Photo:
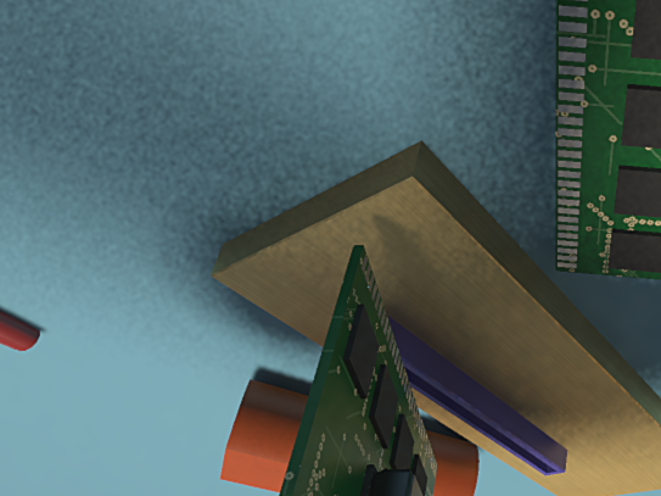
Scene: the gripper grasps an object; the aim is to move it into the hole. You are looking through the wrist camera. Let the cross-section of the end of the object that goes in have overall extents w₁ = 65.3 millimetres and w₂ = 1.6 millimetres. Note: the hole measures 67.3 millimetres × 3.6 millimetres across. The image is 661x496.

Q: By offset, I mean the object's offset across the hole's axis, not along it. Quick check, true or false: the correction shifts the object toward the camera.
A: False
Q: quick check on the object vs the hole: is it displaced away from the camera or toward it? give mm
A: toward the camera, 26.8 mm
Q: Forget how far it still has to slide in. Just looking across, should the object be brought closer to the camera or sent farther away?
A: farther away
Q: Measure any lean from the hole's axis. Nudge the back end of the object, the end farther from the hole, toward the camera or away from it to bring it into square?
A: Away from it
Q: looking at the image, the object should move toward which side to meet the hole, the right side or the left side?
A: the right side
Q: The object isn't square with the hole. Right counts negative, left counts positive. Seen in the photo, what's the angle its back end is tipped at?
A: -2°
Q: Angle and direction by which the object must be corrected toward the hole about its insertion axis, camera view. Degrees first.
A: 31° counterclockwise
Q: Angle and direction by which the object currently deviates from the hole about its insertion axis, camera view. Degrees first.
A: 31° clockwise
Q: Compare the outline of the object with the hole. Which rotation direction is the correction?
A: Counterclockwise
